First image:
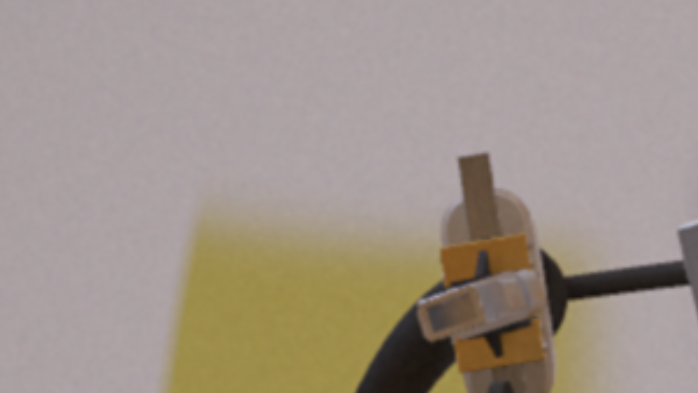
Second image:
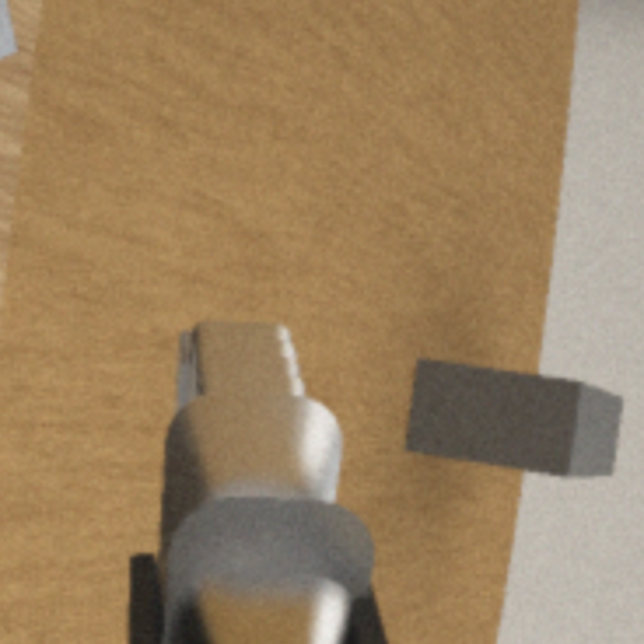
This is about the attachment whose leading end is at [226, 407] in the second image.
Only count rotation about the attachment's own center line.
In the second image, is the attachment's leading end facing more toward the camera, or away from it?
Away
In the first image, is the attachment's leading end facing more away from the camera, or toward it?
Toward
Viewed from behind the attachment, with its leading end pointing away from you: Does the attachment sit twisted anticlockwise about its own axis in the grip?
No
